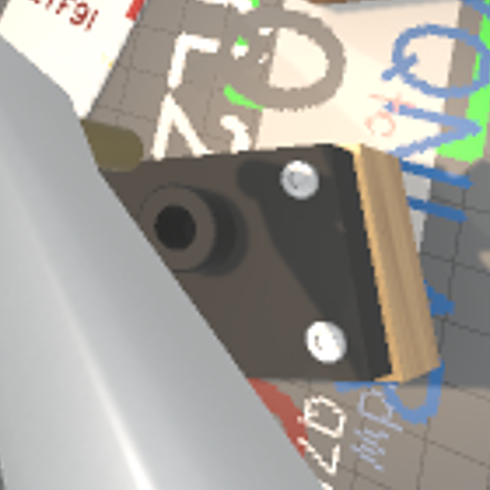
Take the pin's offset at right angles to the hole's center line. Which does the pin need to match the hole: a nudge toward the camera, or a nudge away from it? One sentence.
It needs a nudge away from the camera.

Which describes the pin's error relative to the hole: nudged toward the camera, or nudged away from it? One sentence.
It's nudged toward the camera.

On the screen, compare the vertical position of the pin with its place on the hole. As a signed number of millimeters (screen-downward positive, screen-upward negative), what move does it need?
+10.8 mm

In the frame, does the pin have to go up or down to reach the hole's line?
It has to go down in the frame.
